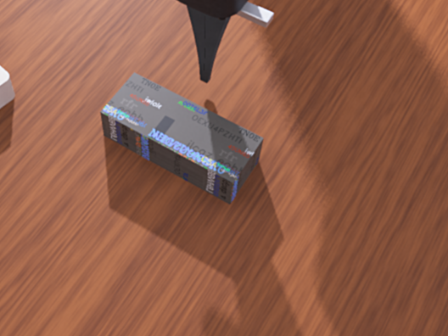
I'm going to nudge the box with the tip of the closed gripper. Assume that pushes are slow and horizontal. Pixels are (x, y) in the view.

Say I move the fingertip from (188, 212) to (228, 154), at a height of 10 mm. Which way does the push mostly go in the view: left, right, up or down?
up

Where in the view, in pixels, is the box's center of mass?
(180, 136)

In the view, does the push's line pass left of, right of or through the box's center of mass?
Right of it

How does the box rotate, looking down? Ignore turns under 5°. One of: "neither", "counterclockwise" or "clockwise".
counterclockwise
